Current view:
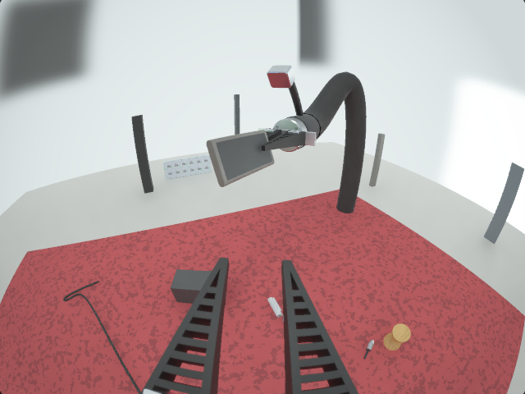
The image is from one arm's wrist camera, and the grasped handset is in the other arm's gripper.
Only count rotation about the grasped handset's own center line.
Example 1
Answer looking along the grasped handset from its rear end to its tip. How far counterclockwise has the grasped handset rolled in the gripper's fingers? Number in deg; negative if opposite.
-19.1
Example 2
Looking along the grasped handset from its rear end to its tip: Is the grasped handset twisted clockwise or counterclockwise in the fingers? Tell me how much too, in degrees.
19.1° clockwise
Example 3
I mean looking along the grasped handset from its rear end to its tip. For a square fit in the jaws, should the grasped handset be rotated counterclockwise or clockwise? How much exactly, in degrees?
19.1° counterclockwise
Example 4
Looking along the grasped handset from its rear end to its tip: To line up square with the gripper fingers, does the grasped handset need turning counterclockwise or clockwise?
Counterclockwise
